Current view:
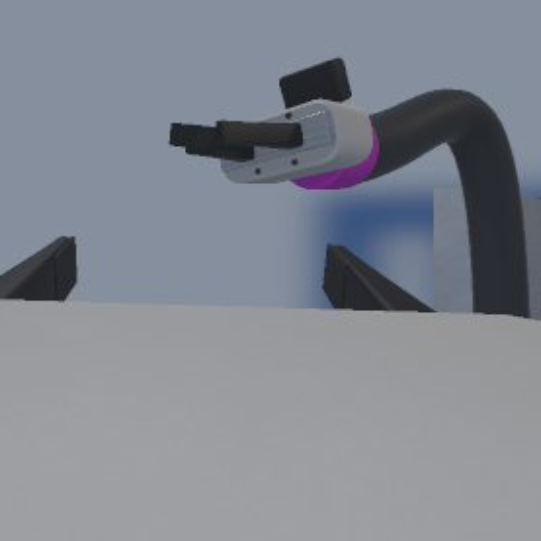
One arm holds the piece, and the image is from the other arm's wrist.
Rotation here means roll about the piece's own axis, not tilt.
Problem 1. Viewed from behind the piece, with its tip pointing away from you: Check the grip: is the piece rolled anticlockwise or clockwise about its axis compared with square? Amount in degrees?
Anticlockwise, 18°
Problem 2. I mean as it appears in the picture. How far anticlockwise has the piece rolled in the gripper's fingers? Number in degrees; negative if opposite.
-18
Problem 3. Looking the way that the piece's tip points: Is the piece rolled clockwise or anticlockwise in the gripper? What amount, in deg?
Anticlockwise, 18°
